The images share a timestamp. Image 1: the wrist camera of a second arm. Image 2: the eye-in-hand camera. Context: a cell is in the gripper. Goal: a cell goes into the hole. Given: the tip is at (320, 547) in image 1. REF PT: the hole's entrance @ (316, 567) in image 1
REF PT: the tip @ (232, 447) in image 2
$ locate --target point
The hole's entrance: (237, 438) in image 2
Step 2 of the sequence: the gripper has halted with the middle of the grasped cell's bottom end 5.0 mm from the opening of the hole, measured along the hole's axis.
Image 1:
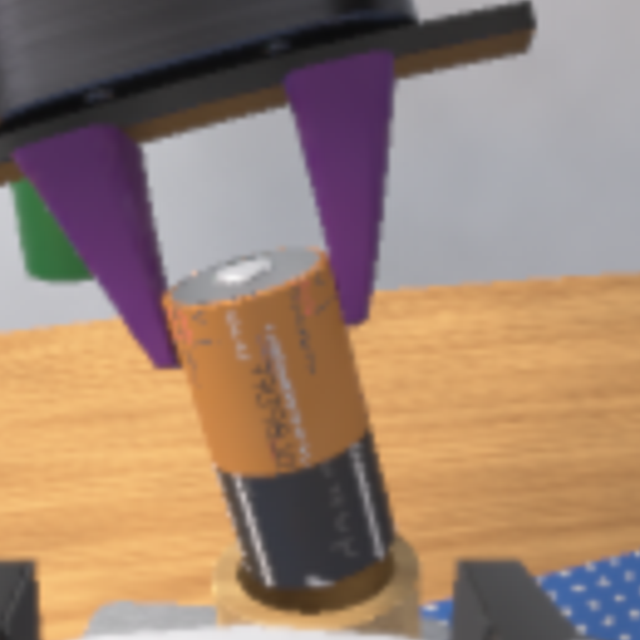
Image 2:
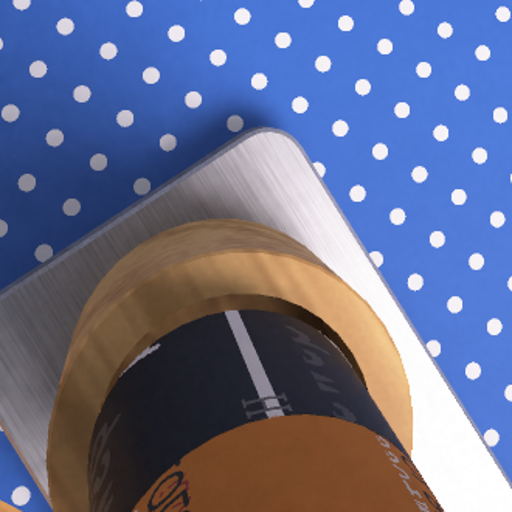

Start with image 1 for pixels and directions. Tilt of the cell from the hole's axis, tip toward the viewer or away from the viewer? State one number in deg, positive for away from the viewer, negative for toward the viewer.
-4
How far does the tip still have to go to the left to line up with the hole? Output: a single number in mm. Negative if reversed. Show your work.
Tip at (320, 547), hole at (316, 567)
Gap along the axis ≈ 5.0 mm
Pushed straight in, it lands at (321, 566)
Its miss has a component of 5.6 px to the right
Scale that way ≈ 4.67 px/mm
Offset = 5.6 / 4.67 = 1.2 mm
So: +1.2
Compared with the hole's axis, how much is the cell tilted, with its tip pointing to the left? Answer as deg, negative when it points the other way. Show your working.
Tip at (320, 547)
50 mm back along its center line: (259, 327)
If it were straight, that would be at (305, 326)
The difference has a component of 46.3 px to the left
At about 5.18 px/mm, that's 46.3 / 5.18 = 8.9 mm
Its rear end leans asin(8.9 / 50) = 10° that way, so its tip points to the right
So: -10
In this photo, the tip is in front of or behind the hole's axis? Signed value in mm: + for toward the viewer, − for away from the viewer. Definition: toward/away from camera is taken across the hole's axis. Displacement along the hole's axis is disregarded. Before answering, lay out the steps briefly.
Image 1: tip at (320, 547), hole at (316, 567)
Image 2: tip at (232, 447), hole at (237, 438)
Let g be the gap along the axis, d the offset away from image 1's camera, and s the offset to the right in image 1
s ≈ 1.2 mm
In image 1 it looks 4.3 mm out along the axis: 0.84 g + 0.55 d = 4.3
In image 2 it looks -0.8 mm across the axis (right is positive): -0.9 d - 0.44 s = -0.8
Solving: g = 4.9 mm, d = 0.3 mm
So: -0.3
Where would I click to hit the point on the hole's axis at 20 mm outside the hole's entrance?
(310, 486)
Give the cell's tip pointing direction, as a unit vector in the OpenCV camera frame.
[0.26, 0.85, 0.45]
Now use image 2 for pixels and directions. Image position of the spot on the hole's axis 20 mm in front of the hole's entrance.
(255, 502)
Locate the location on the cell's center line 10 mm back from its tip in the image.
(247, 494)
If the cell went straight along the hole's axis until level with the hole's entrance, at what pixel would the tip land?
(228, 433)
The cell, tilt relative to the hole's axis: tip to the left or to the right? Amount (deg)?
Left, 1°
